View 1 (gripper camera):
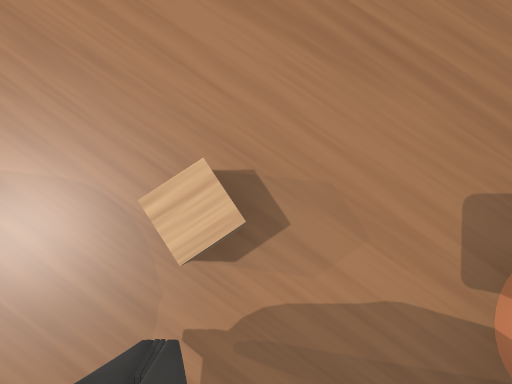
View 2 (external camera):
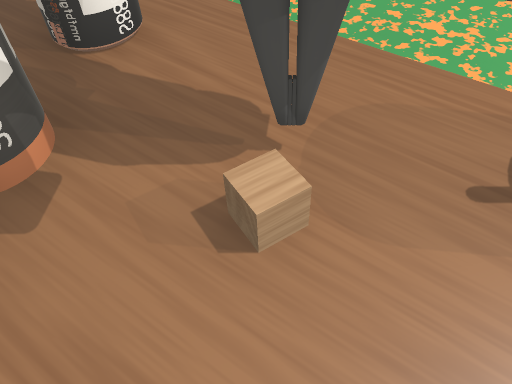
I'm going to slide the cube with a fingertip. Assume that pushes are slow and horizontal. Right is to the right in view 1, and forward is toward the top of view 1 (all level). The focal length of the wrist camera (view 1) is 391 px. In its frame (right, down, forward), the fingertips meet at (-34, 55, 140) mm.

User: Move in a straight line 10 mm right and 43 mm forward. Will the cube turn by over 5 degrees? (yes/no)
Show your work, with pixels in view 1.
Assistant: The push goes from (160, 345) to (191, 225).
In view 1, it goes mostly up.
The center of mass is at (197, 213).
The push's line passes through the center of mass.
Pushing up, through the center of mass, slides it with almost no turn.
Answer: no

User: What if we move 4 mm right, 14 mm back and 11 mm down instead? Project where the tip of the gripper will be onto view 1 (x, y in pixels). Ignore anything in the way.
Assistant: (175, 374)

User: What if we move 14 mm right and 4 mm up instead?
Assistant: (199, 348)

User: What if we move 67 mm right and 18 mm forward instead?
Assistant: (345, 292)

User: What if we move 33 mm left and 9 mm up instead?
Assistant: (53, 353)
